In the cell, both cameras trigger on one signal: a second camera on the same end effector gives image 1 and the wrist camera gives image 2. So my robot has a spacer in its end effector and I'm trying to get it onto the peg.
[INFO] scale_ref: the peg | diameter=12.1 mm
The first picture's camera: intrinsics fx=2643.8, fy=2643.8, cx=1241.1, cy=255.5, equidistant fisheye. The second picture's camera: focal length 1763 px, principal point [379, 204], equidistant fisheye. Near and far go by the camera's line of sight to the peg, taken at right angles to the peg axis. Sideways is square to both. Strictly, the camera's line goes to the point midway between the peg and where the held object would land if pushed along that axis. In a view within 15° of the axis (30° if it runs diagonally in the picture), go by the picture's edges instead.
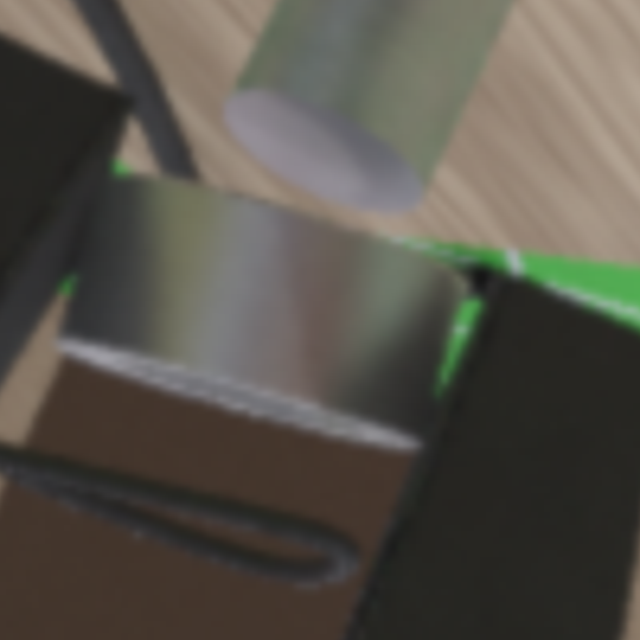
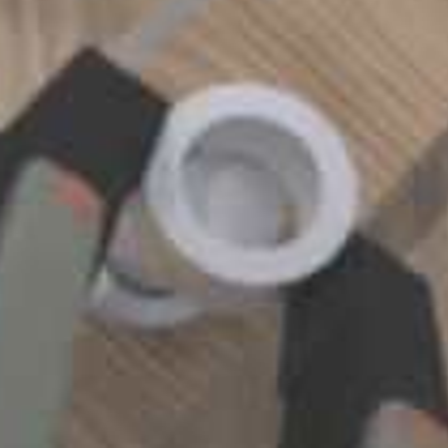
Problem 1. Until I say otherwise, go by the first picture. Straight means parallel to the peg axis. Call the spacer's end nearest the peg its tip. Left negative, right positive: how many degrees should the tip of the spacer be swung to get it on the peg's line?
10°

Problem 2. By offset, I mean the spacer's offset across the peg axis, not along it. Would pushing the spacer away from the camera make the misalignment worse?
No

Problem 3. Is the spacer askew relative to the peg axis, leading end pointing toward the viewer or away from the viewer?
toward

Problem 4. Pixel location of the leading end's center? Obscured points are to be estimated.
[284, 230]

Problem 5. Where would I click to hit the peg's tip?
[322, 153]

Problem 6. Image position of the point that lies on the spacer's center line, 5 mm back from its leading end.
[258, 321]

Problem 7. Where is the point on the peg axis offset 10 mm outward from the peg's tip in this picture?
[247, 313]

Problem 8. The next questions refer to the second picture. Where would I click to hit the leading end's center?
[230, 217]

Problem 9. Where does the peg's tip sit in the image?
[226, 209]

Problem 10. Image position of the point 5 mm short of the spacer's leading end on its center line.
[242, 198]

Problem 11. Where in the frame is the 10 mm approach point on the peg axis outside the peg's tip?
[250, 198]

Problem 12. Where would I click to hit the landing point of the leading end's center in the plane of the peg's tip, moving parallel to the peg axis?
[217, 222]

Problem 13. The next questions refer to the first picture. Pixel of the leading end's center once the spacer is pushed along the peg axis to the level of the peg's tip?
[325, 142]

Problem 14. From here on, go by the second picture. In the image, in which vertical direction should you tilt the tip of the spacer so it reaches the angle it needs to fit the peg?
Up

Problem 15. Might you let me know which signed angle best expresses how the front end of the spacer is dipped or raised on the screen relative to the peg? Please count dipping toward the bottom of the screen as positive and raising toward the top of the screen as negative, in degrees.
+16°

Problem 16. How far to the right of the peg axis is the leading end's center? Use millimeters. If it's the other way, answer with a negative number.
-0.9
